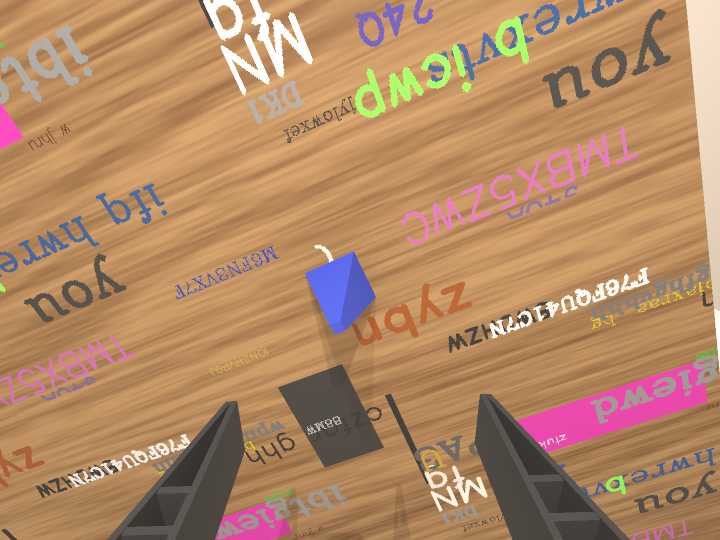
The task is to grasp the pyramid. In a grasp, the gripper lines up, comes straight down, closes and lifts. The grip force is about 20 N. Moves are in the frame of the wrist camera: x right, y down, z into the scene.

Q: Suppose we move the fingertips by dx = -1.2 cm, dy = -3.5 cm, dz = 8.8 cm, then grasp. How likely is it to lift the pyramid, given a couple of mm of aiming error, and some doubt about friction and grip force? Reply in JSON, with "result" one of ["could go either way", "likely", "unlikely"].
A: {"result": "could go either way"}

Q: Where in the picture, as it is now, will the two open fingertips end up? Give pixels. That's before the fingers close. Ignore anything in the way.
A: [273, 287] and [401, 283]

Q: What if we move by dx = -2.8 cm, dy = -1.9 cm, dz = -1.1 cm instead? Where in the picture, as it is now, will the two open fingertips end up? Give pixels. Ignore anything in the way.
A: [116, 369] and [381, 362]

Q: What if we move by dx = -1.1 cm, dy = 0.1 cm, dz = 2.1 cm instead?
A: [229, 404] and [426, 398]
